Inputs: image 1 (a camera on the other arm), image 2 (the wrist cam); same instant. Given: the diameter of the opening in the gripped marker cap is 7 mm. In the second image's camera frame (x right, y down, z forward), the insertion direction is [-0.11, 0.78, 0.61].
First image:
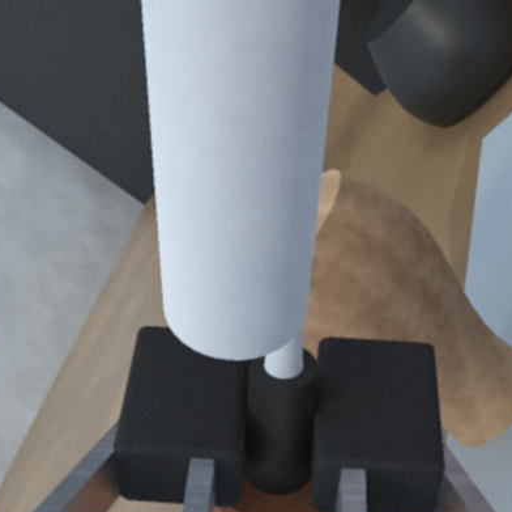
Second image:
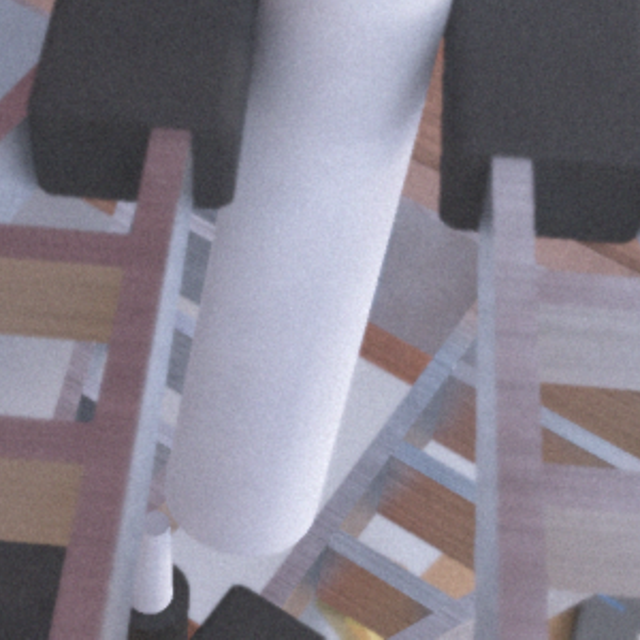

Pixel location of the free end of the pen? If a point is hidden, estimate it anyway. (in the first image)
[288, 283]
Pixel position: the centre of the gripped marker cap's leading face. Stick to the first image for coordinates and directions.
[235, 306]
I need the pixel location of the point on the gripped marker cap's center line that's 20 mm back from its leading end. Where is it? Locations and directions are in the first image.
[239, 70]
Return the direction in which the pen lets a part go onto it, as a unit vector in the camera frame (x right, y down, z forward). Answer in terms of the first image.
[-0.02, 0.73, 0.69]
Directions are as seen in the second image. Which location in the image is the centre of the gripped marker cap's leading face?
[239, 497]
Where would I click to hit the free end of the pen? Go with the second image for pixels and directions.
[155, 523]
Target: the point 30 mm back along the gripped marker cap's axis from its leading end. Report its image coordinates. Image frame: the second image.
[322, 139]
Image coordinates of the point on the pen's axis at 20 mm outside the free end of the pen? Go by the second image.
[171, 330]
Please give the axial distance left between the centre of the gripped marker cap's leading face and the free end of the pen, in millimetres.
1 mm
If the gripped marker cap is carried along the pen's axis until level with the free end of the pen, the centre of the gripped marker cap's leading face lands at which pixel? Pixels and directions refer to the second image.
[238, 505]
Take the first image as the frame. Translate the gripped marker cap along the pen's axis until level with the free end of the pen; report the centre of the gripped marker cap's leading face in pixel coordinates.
[235, 316]
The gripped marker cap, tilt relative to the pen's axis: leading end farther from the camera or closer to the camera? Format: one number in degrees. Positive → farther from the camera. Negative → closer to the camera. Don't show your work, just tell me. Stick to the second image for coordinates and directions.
-9
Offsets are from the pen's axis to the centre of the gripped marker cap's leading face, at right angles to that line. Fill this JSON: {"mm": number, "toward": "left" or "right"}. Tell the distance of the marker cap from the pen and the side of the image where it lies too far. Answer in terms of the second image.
{"mm": 5, "toward": "right"}
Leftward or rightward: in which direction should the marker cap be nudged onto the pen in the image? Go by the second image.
Leftward
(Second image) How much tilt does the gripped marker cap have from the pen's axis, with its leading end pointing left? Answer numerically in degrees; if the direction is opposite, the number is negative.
4
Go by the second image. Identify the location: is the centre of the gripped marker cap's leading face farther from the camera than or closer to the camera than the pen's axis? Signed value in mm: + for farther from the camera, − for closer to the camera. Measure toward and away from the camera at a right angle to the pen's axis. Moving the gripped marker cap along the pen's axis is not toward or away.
2
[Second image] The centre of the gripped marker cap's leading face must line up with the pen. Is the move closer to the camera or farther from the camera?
Closer
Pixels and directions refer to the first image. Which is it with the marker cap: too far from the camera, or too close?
Too close to the camera, 4 mm.
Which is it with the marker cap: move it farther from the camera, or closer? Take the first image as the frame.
Move it farther from the camera, 4 mm.
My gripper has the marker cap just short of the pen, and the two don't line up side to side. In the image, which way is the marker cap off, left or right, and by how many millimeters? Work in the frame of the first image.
Left, 4 mm
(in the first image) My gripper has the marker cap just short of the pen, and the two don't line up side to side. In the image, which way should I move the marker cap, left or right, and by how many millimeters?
Right, 4 mm
